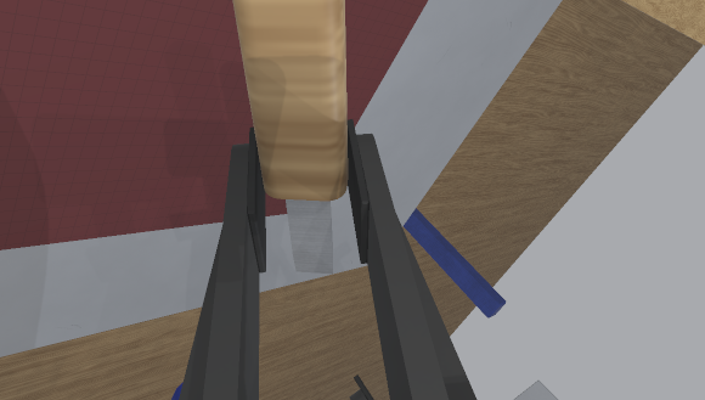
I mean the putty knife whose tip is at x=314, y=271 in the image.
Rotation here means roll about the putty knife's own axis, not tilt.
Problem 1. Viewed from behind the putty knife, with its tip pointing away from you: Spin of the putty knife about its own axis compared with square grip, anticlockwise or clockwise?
Clockwise
